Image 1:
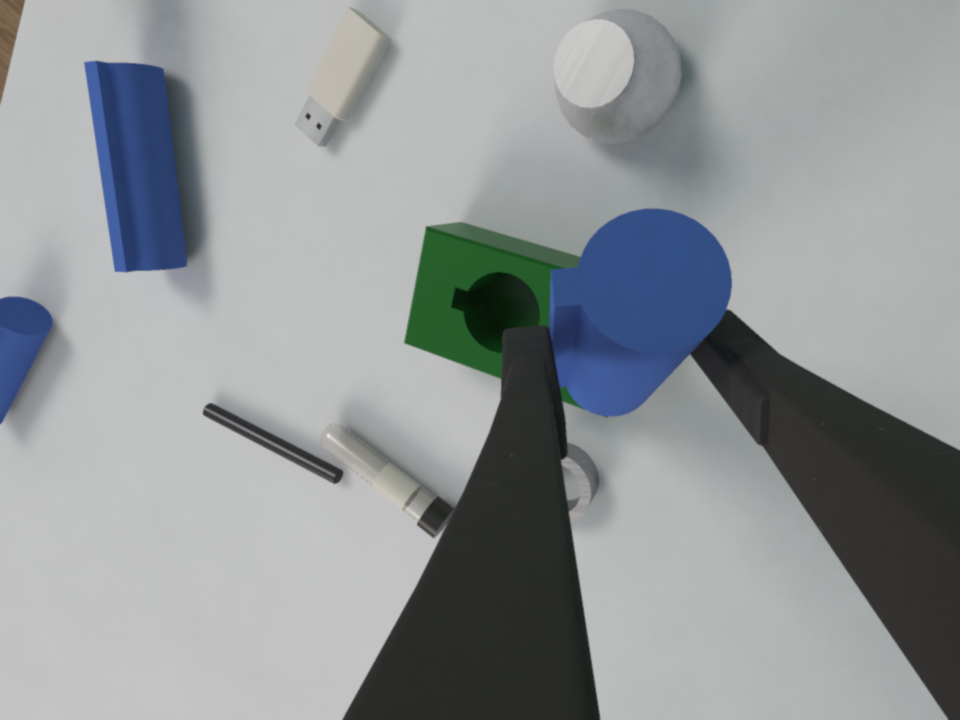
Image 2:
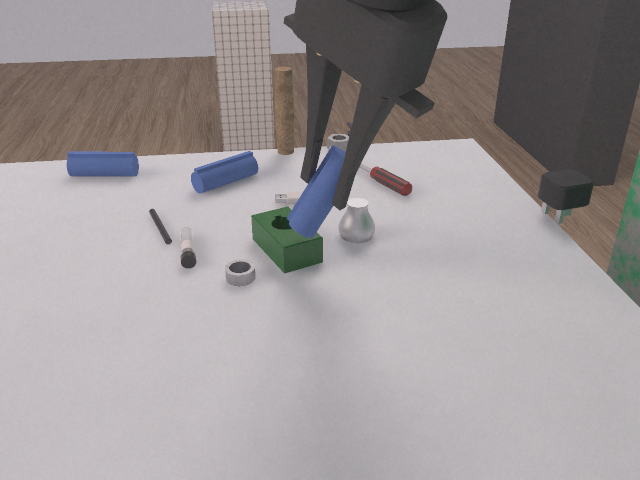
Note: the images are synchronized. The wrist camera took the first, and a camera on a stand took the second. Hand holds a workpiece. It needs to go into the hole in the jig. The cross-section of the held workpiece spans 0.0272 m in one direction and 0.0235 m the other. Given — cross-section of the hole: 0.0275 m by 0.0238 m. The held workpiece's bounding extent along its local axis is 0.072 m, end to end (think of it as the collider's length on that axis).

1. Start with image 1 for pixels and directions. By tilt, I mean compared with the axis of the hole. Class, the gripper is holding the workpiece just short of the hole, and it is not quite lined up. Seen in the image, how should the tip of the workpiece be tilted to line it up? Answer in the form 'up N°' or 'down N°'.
up 27°
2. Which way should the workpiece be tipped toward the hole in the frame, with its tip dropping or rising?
rising
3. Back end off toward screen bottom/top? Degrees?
Toward screen top, 27°
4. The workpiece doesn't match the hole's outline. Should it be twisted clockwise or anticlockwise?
clockwise
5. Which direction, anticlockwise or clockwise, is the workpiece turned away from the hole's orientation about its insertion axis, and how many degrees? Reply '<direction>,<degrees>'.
anticlockwise,24
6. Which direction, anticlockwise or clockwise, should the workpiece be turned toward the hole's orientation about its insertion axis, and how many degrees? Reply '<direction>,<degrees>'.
clockwise,24
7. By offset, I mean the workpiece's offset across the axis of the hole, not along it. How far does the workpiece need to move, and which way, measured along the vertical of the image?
11 mm toward the top
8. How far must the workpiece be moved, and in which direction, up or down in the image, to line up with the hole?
11 mm up
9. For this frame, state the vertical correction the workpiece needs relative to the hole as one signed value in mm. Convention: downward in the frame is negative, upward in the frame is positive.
+11 mm
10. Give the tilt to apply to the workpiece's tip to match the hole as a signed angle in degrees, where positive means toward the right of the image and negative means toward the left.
+16°
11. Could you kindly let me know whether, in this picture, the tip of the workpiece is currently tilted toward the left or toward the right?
The tip is tilted toward the left.
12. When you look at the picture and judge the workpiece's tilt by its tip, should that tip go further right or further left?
The tip should go further right.
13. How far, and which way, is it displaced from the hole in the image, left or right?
35 mm right
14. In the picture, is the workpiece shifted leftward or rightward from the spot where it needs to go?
It's shifted rightward.
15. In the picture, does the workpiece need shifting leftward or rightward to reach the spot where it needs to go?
It needs shifting leftward.
